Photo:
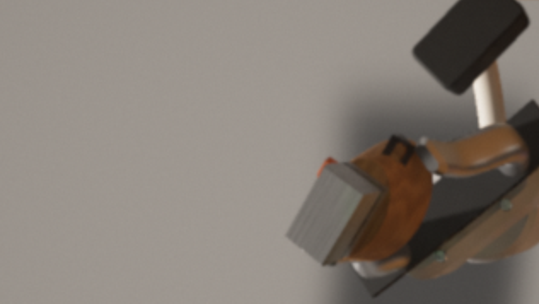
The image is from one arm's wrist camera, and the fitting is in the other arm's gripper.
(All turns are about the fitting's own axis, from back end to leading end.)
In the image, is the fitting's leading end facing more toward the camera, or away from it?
toward

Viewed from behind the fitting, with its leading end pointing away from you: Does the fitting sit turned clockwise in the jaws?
yes

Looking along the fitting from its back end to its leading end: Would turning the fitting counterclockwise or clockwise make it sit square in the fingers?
counterclockwise

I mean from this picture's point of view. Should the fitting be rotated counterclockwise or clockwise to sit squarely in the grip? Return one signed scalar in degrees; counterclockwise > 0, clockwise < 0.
-18

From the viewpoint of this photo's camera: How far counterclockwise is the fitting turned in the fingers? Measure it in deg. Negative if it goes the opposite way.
18
